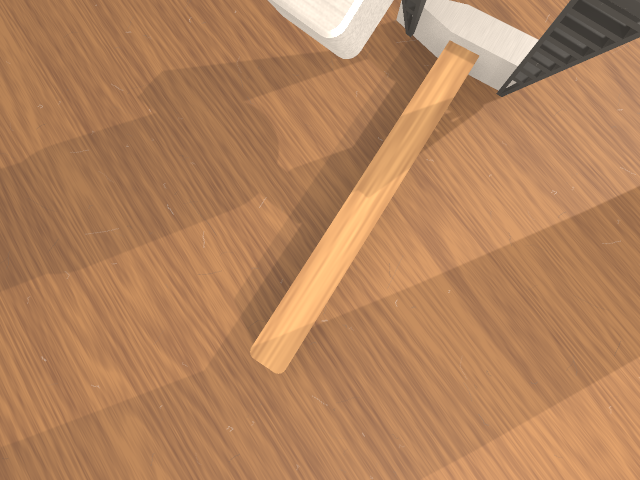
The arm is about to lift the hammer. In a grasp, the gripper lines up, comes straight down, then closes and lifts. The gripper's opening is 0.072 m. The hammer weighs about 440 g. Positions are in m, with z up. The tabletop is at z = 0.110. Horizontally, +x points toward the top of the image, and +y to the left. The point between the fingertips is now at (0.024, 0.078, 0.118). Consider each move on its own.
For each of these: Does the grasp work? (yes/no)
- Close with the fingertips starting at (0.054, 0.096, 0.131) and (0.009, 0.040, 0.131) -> no
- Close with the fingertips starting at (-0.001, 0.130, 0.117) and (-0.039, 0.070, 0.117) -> no
